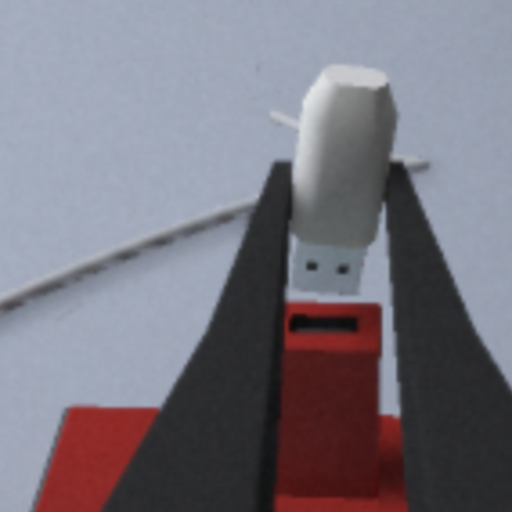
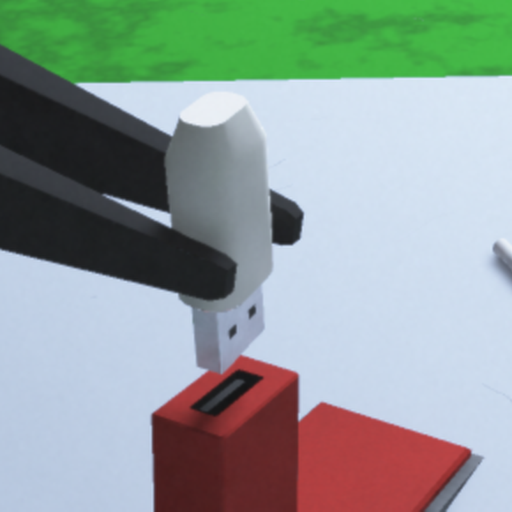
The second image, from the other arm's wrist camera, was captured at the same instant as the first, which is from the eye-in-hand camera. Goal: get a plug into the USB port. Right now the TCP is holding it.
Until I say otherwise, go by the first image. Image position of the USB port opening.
[324, 324]
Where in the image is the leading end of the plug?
[323, 286]
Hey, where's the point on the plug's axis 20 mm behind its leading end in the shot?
[338, 190]
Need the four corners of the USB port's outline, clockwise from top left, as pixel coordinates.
[289, 314], [359, 316], [358, 334], [287, 332]
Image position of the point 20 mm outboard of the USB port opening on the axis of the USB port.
[322, 233]
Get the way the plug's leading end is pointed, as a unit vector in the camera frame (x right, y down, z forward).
[-0.12, 0.83, 0.54]
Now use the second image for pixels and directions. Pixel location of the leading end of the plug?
[231, 348]
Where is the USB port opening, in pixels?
[227, 392]
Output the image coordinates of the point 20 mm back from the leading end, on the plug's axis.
[223, 237]
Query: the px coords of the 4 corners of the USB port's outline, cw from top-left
[188, 407], [238, 368], [265, 377], [216, 417]
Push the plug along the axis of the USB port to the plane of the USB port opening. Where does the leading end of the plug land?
[231, 393]
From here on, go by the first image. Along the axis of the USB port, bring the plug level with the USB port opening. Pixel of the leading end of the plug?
[324, 321]
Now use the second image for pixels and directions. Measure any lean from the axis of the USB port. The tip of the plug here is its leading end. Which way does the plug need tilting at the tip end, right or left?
Left
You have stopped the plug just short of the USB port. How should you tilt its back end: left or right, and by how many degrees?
Right, 3°
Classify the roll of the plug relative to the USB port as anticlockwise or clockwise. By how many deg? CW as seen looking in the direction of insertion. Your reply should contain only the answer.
3° anticlockwise
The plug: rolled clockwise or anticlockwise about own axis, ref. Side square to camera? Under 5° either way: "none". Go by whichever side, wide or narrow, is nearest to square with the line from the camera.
clockwise
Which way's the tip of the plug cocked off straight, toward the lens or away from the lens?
Away
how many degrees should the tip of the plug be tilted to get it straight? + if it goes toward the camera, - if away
+7°
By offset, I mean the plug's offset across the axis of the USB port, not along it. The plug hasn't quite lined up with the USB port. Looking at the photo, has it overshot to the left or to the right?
It has overshot to the right.
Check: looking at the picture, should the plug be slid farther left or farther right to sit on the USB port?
Farther left
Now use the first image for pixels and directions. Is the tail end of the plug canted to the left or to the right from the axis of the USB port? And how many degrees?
8° right
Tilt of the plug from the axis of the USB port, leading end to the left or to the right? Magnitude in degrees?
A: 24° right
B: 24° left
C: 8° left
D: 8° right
C
